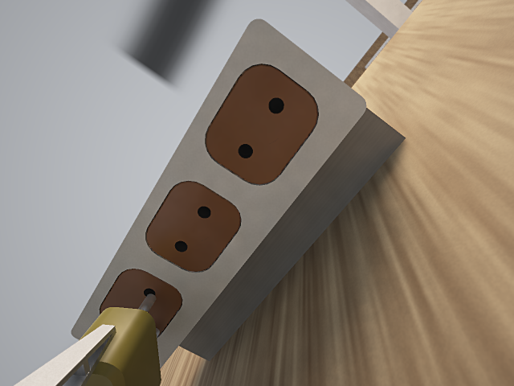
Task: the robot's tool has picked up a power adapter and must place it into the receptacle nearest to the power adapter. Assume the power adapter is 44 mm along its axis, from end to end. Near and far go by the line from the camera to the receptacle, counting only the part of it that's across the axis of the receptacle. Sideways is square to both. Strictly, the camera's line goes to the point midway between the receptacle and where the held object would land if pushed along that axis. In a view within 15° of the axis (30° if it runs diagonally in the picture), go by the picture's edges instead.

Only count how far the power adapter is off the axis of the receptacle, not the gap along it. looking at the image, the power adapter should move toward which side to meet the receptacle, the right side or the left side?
the left side
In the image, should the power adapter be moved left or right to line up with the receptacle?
Left
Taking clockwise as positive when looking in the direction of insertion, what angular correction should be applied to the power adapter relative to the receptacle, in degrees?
32°
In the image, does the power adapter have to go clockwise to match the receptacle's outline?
Yes.
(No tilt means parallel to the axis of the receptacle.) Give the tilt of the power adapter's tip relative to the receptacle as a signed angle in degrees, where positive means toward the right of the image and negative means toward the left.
+3°
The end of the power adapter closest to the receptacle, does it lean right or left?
It leans right.
